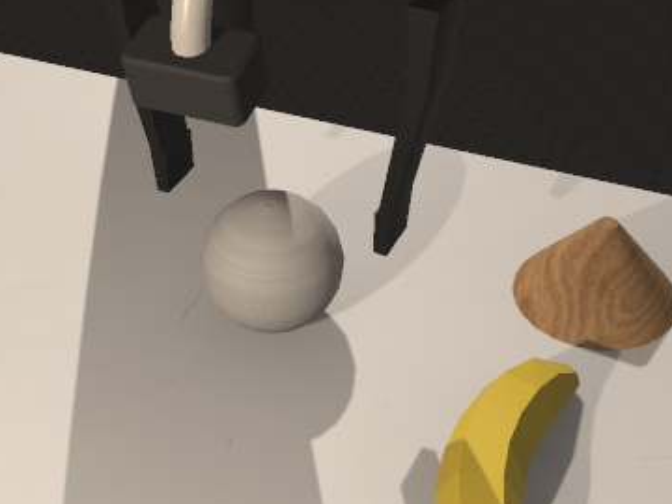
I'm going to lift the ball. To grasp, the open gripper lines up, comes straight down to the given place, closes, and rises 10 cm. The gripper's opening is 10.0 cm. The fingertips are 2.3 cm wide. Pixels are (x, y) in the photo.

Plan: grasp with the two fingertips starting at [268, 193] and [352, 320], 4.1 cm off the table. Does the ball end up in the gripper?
Yes
